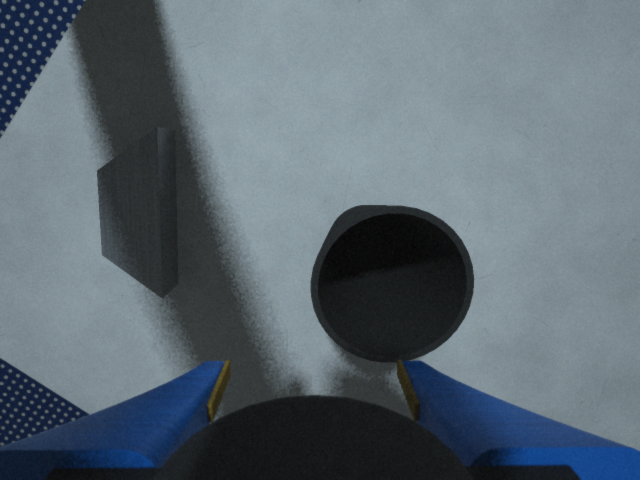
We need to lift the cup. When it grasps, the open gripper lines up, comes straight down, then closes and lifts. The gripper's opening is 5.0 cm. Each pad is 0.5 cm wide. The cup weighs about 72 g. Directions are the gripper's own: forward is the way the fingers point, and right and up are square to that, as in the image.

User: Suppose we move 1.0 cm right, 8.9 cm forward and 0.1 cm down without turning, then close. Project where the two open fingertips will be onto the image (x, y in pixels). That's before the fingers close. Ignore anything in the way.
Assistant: (283, 282) and (381, 282)

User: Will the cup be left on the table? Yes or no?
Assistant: No
